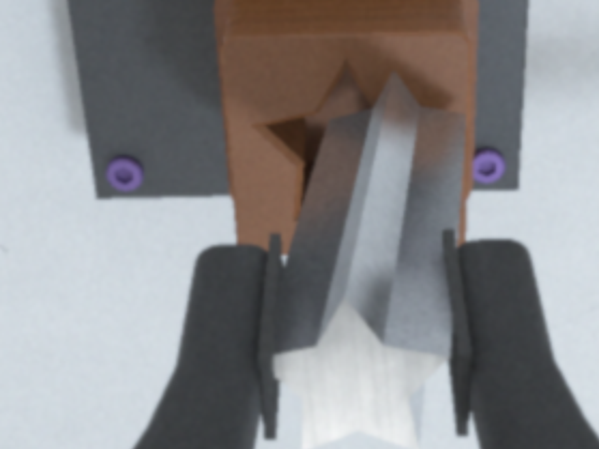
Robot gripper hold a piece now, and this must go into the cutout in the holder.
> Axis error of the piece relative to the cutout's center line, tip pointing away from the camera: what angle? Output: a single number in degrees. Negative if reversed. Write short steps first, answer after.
Tip at (398, 137)
50 mm back along its center line: (355, 375)
If it were straight, that would be at (420, 406)
The difference has a component of 30.2 px closer to the camera
At about 9.17 px/mm, that's 30.2 / 9.17 = 3.3 mm
Its tail end leans asin(3.3 / 50) = 4° that way, so its tip points farther from the camera
=> 4
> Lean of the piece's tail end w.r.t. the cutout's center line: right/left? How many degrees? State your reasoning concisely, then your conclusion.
Tip at (398, 137)
50 mm back along its center line: (355, 375)
If it were straight, that would be at (420, 406)
The difference has a component of 63.5 px left
At about 11.69 px/mm, that's 63.5 / 11.69 = 5.4 mm
Its tail end leans asin(5.4 / 50) = 6° that way, so its tip points right
=> 6° left
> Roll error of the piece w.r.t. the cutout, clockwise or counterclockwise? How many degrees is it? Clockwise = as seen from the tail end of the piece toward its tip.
4° counterclockwise
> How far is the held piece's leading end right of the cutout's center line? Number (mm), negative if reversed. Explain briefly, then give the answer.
Tip at (398, 137), cutout at (348, 151)
Gap along the axis ≈ 1.9 mm
Pushed straight in, it lands at (398, 129)
Its miss has a component of 50.4 px right
Scale that way ≈ 8.19 px/mm
Offset = 50.4 / 8.19 = 6.2 mm
=> 6.2
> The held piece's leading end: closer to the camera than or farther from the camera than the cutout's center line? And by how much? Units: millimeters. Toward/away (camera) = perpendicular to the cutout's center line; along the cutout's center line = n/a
2.7 mm closer
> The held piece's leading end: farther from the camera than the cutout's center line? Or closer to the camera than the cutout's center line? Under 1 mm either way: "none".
closer
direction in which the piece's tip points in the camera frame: [0.11, -0.45, 0.88]
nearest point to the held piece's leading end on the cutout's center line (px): (348, 158)
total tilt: 7°
